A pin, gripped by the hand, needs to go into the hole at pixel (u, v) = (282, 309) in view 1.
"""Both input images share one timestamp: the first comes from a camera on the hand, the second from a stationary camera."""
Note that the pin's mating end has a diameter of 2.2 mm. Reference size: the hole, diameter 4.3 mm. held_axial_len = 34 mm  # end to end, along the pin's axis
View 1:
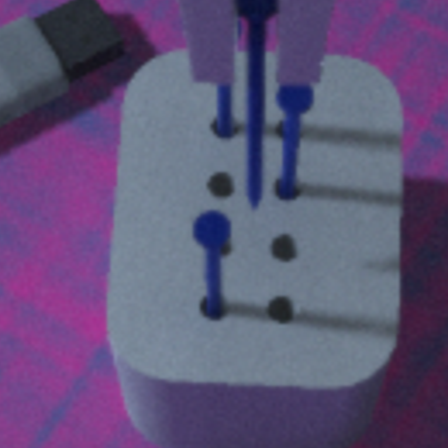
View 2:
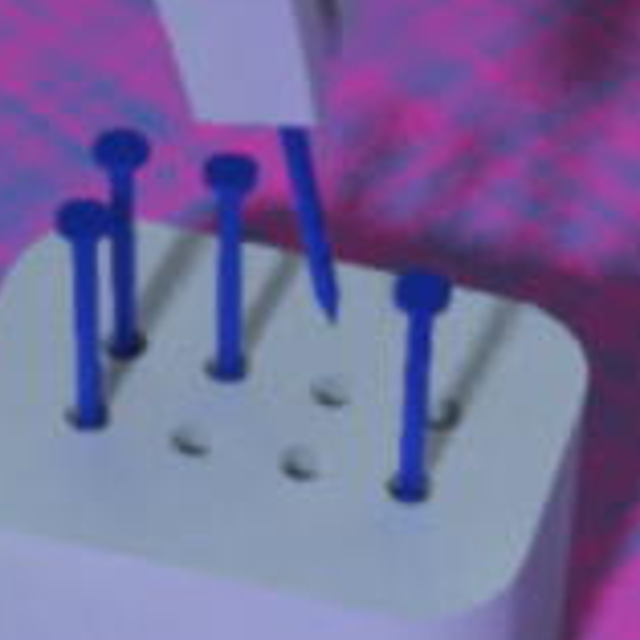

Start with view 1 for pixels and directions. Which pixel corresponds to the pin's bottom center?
(254, 210)
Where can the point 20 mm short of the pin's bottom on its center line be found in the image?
(255, 98)
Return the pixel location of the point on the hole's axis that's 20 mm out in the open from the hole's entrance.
(288, 241)
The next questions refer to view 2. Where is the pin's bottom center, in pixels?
(333, 325)
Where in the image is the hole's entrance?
(439, 413)
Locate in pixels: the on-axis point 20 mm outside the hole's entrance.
(451, 241)
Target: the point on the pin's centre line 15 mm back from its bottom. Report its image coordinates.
(304, 187)
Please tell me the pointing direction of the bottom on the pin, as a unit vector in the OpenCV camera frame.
[0.14, 0.70, 0.70]
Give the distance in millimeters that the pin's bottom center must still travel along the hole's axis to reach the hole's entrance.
12 mm
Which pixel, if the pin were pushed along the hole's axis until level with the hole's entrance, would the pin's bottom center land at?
(330, 426)
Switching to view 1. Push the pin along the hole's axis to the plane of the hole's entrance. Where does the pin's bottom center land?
(253, 253)
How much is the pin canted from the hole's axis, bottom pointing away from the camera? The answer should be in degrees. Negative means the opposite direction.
-11
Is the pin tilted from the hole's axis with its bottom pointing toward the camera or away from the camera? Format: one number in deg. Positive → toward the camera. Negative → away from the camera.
11
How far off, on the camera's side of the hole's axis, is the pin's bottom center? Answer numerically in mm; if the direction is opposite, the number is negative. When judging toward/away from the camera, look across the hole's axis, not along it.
-9
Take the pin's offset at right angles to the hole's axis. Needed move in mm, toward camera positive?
9 mm
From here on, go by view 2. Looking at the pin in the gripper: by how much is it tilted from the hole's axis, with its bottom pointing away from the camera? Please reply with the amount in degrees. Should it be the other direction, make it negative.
-2
